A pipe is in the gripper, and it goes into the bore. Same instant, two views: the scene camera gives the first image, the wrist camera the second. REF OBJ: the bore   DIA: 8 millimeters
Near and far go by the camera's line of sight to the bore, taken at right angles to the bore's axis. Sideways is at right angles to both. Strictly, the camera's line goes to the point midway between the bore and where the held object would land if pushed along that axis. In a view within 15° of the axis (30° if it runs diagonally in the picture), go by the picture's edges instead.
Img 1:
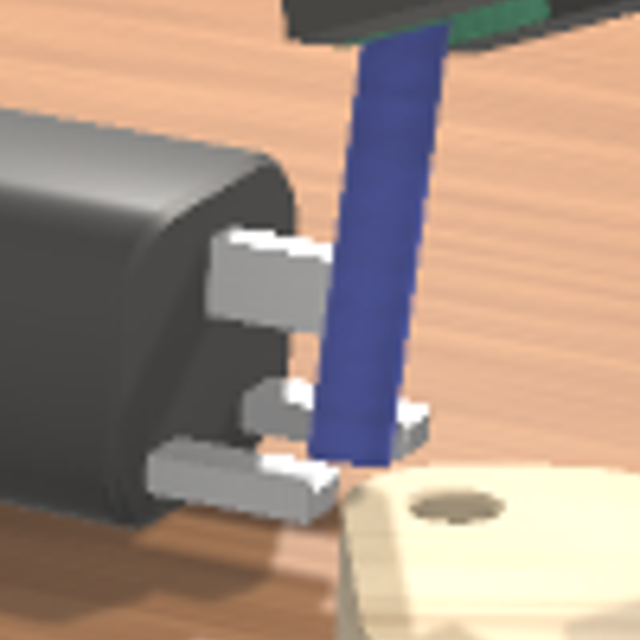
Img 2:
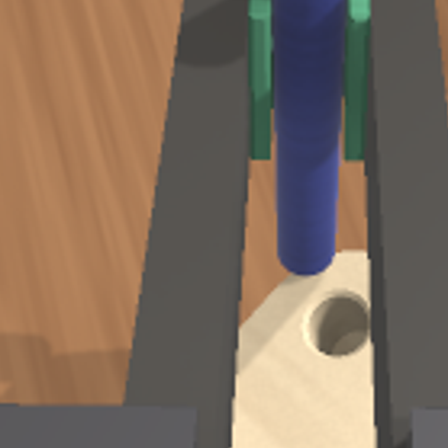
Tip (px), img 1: (348, 461)
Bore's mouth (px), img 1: (452, 505)
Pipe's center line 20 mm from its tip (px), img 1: (378, 233)
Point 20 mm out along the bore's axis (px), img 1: (467, 286)
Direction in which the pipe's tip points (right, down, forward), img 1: [-0.11, 0.96, 0.25]
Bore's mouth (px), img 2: (337, 324)
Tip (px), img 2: (306, 250)
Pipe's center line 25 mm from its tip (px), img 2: (307, 148)
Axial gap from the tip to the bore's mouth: 2.4 mm
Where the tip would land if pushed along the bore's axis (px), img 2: (310, 256)
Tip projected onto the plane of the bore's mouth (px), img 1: (346, 486)
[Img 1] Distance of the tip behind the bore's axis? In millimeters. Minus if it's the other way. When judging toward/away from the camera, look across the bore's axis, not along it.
+3.7
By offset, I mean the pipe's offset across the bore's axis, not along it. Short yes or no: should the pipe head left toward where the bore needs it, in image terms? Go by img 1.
No
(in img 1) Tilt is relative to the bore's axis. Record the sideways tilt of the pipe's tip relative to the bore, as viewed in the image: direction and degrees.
Left, 4°
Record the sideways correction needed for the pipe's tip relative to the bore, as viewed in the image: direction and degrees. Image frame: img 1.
Right, 4°
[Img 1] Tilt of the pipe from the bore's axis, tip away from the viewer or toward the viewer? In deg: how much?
14° toward
